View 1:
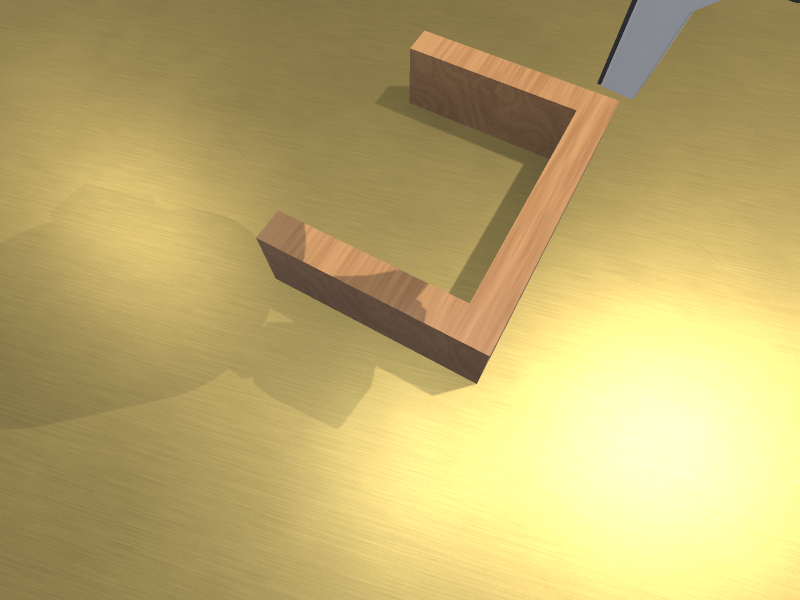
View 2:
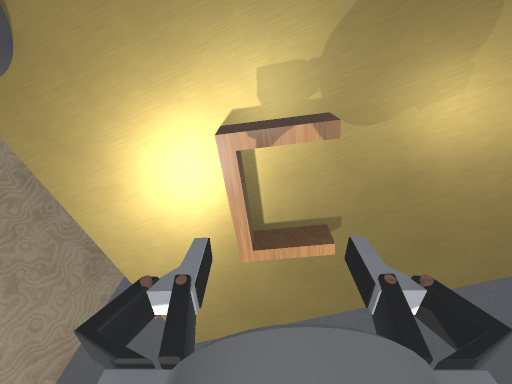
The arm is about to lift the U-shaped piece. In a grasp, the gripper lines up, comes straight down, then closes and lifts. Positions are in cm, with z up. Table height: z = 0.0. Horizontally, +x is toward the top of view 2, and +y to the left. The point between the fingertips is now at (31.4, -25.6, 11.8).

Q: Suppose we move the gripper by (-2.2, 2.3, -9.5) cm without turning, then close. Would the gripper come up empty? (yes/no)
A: no

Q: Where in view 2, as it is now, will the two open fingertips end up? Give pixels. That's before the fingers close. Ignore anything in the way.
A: (207, 198) and (285, 197)

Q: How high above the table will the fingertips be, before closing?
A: 2.3 cm

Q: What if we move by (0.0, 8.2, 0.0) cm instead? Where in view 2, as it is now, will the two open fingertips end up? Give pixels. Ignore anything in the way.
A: (66, 247) and (198, 246)

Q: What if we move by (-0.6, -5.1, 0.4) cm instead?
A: (303, 263) and (440, 262)
